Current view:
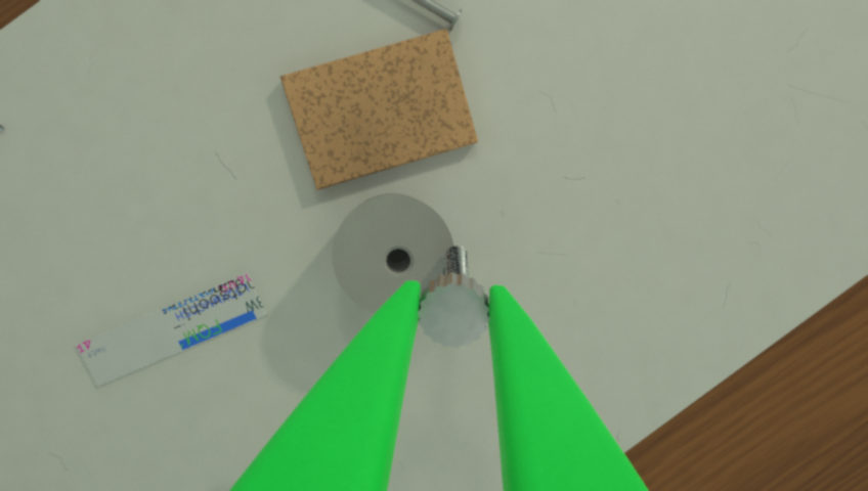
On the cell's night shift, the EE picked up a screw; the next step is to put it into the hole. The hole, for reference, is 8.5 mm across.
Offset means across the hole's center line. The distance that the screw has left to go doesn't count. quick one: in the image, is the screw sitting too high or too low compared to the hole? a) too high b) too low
a
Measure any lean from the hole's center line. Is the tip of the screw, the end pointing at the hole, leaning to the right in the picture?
Yes
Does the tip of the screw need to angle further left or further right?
Further left
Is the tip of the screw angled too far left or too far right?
Too far right
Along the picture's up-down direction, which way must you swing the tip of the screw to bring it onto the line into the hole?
Downward
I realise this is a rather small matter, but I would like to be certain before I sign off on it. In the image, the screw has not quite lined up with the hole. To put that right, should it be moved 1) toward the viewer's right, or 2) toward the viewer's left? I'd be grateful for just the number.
2
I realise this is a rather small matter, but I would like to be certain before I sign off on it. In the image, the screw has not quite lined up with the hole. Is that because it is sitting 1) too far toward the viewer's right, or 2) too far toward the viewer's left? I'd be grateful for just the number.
1
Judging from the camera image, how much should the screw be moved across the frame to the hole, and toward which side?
19.8 mm toward the left
